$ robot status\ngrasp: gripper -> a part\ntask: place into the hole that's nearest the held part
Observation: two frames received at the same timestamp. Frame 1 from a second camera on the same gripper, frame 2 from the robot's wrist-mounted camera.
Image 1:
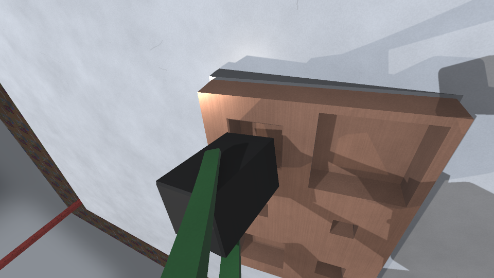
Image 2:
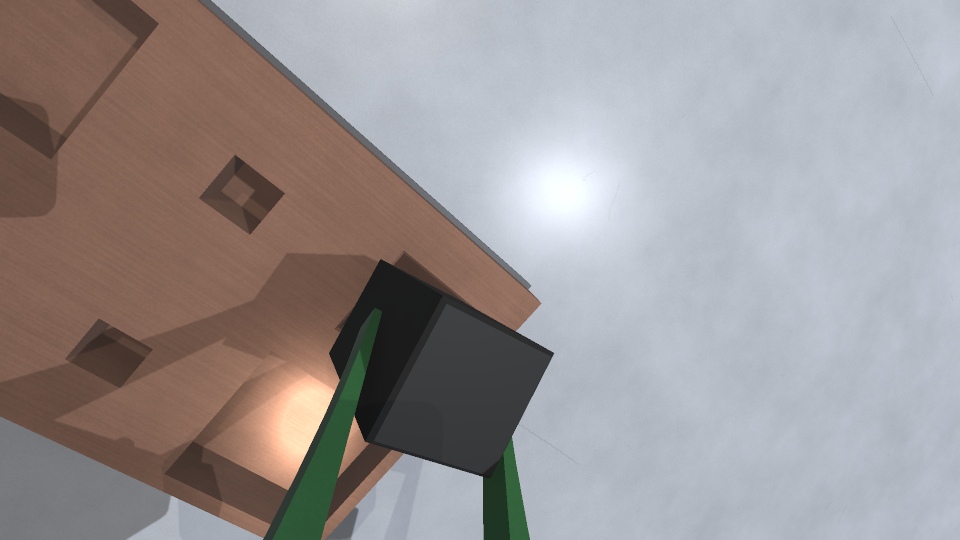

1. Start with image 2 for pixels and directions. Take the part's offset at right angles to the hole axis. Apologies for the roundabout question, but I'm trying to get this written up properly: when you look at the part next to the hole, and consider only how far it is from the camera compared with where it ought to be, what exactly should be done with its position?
Move it farther from the camera

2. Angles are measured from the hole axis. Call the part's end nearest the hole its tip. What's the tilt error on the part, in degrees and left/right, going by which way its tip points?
14.1° left

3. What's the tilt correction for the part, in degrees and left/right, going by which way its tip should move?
14.1° right

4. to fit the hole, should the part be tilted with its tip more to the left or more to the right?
right

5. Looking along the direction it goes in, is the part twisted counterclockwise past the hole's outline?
Yes.

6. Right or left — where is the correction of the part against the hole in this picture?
Right

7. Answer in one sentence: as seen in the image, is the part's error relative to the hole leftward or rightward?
Its error is leftward.

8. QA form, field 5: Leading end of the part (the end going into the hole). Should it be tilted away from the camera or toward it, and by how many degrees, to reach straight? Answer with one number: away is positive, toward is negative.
-4.4°

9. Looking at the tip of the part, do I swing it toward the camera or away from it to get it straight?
Toward

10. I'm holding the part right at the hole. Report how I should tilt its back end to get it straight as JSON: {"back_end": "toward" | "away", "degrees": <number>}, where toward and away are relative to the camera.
{"back_end": "away", "degrees": 4.4}
